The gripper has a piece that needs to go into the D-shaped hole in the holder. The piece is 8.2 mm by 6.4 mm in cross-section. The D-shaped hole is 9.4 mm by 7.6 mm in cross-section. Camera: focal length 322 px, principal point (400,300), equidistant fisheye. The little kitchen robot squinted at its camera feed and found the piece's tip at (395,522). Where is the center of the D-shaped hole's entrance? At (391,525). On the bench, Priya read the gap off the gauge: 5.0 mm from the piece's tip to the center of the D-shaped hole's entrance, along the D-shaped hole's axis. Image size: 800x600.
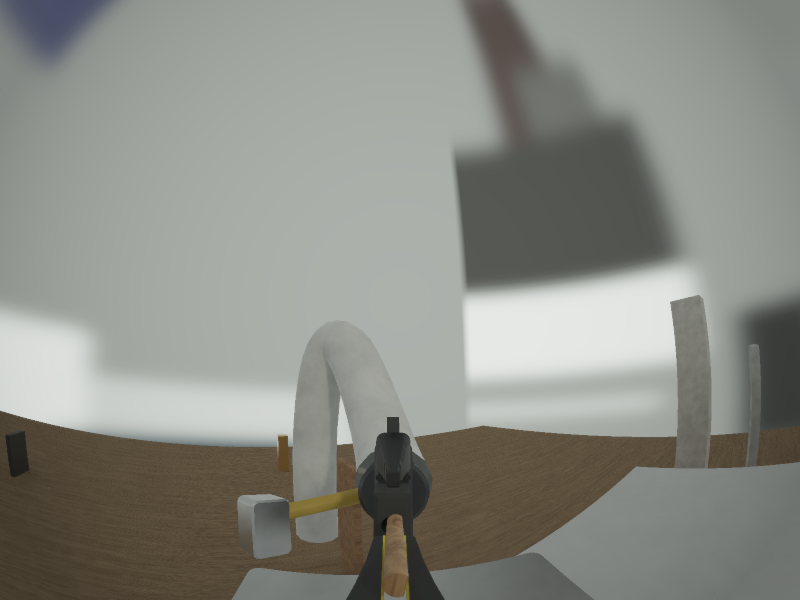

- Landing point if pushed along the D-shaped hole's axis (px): (395,519)
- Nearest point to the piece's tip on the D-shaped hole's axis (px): (390,528)
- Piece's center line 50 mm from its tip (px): (396,560)
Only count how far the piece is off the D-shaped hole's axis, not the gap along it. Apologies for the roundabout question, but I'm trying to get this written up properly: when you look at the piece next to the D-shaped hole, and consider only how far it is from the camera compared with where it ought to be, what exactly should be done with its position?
Move it farther from the camera
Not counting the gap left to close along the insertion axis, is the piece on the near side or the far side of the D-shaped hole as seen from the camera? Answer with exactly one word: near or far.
near
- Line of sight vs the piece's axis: 16 degrees
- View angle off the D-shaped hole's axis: 17 degrees
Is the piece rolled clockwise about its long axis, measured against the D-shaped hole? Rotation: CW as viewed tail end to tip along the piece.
Yes
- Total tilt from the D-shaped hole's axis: 0 degrees
